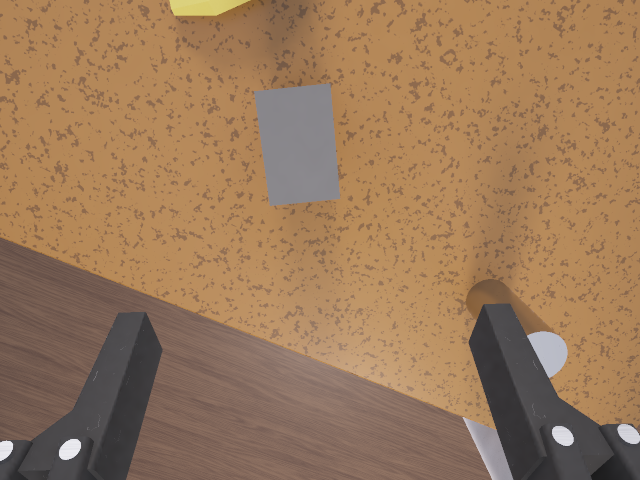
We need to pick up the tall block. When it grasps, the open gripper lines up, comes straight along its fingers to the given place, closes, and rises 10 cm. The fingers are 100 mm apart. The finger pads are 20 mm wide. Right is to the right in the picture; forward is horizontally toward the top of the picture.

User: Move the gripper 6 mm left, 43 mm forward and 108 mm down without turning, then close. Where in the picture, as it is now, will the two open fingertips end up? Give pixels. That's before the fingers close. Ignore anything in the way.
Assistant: (204, 152) and (398, 148)

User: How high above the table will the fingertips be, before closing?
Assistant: 58 mm

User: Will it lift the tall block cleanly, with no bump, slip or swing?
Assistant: Yes

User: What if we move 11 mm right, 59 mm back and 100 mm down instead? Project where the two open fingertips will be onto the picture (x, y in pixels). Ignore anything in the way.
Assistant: (245, 333) and (419, 329)

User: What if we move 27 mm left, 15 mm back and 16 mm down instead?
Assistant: (98, 348) and (379, 341)
